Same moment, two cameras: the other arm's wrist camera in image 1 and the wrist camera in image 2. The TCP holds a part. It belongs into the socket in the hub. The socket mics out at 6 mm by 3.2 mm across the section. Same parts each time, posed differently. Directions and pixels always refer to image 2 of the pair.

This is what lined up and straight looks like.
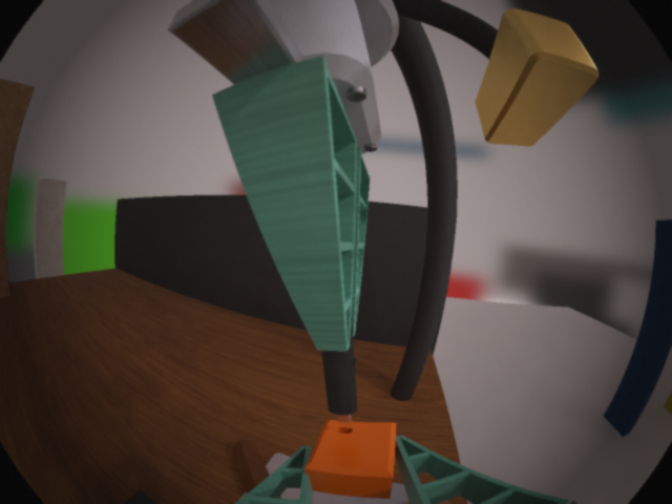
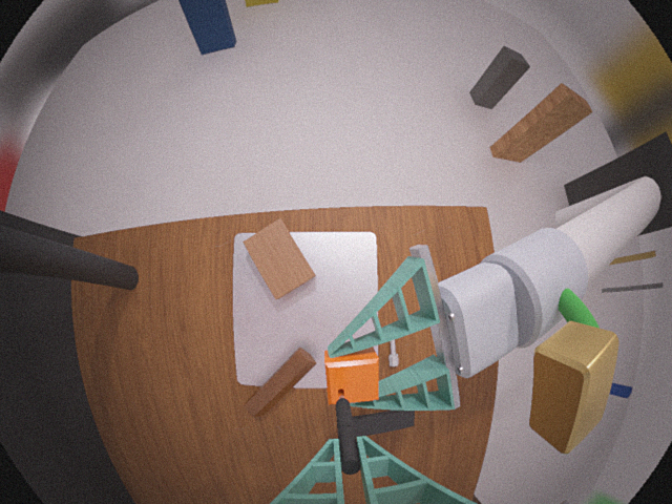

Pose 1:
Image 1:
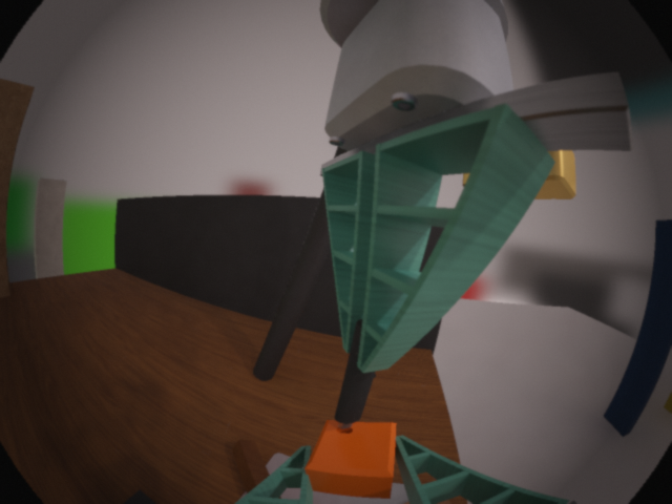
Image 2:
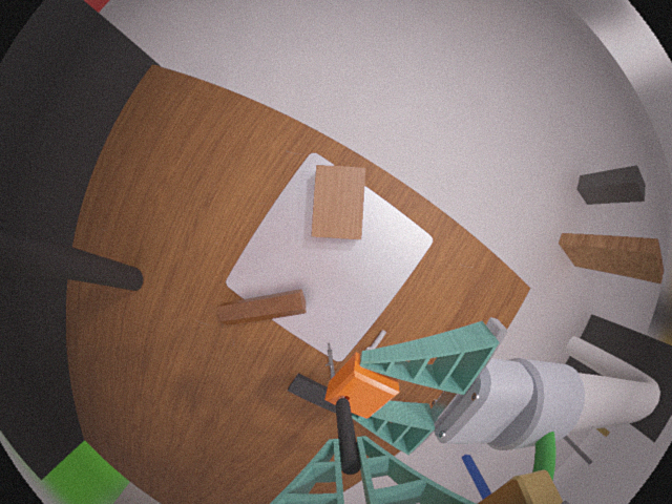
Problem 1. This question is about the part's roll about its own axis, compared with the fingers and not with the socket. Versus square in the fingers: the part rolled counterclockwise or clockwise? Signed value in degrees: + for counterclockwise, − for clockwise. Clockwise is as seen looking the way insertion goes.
0
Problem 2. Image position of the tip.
(341, 399)
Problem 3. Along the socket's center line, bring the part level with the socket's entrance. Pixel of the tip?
(342, 398)
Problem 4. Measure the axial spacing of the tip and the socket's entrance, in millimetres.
0.7

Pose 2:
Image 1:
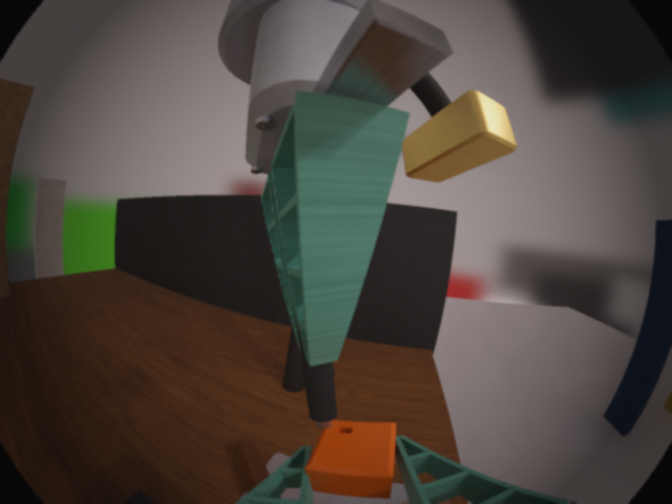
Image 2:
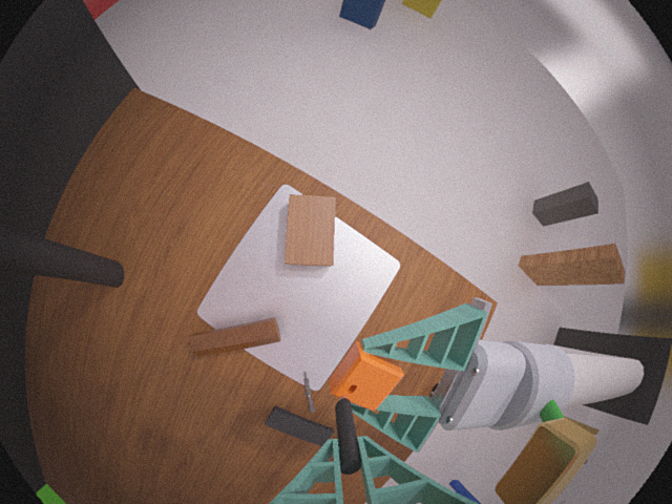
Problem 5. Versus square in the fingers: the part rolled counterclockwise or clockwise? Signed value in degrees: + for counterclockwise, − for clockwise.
-23
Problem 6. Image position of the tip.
(341, 399)
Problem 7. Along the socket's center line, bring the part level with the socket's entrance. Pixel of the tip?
(341, 399)
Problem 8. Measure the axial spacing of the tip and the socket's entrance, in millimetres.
0.2

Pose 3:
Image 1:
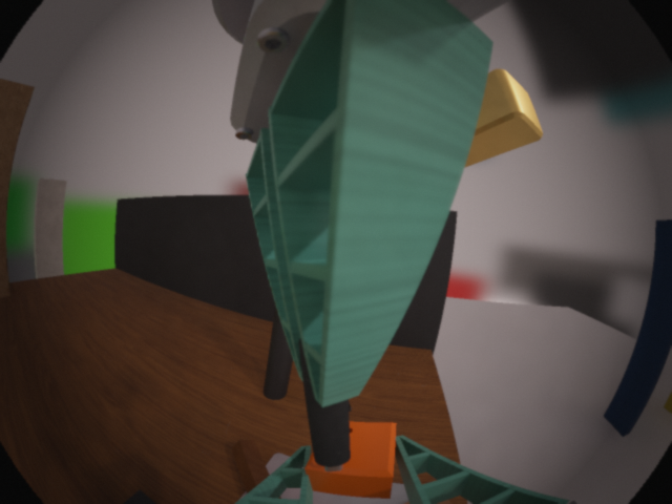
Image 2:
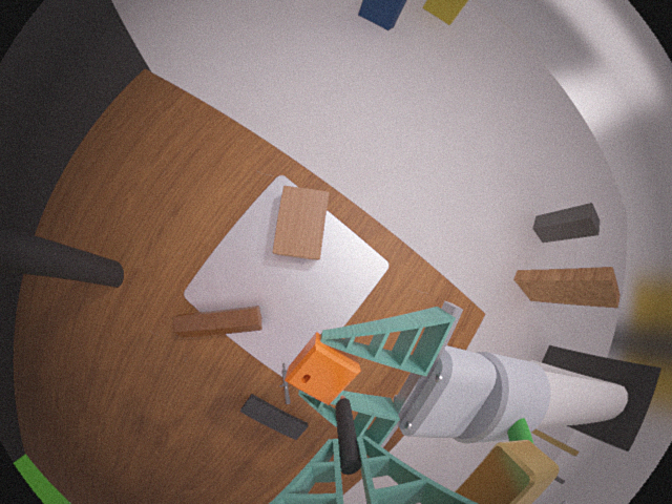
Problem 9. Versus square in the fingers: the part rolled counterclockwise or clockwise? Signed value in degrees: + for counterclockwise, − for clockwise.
-18
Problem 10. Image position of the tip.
(341, 399)
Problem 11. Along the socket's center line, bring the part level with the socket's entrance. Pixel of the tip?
(341, 396)
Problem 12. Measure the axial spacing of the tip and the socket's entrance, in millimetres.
2.4

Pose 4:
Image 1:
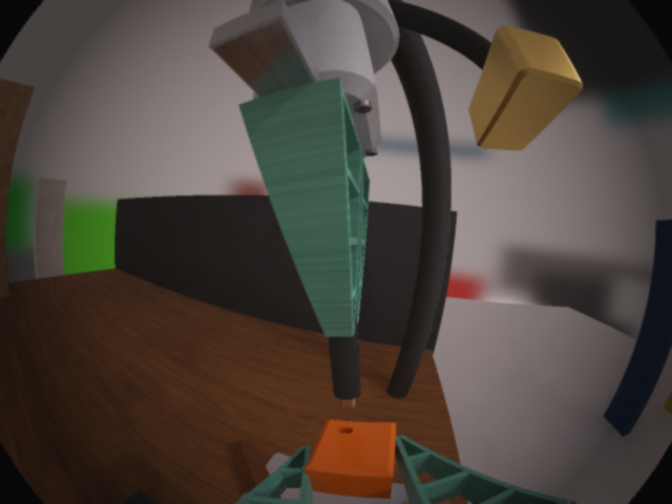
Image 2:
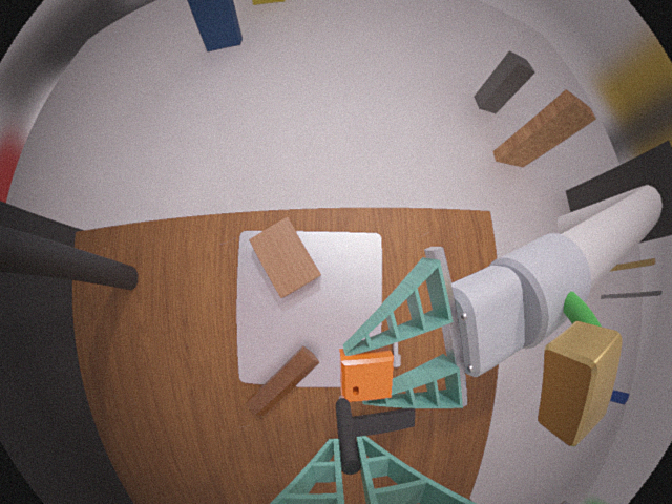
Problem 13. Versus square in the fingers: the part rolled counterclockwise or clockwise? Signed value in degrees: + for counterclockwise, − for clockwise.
0
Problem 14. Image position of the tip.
(341, 399)
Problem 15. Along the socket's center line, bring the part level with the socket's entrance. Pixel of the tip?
(341, 391)
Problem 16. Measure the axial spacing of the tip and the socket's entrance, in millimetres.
6.5
